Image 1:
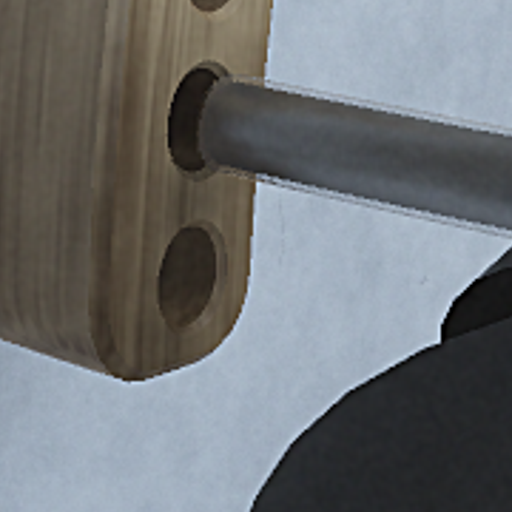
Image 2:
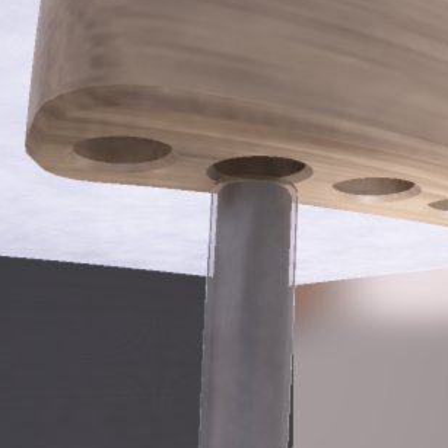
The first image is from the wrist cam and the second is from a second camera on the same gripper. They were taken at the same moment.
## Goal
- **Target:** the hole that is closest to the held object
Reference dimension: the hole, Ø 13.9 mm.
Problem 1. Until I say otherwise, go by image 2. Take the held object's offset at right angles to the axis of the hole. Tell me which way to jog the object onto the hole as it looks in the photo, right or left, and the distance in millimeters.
Right, 1 millimeter
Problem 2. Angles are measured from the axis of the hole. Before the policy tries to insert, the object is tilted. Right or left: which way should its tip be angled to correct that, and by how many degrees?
Left, 2.7 degrees
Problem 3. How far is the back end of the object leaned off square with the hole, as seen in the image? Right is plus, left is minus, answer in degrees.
-2.7°
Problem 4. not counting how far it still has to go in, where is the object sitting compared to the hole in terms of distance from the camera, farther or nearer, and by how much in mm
farther, 2 mm
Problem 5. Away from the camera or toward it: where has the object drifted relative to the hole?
Away from it
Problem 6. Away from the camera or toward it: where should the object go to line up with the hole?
Toward it
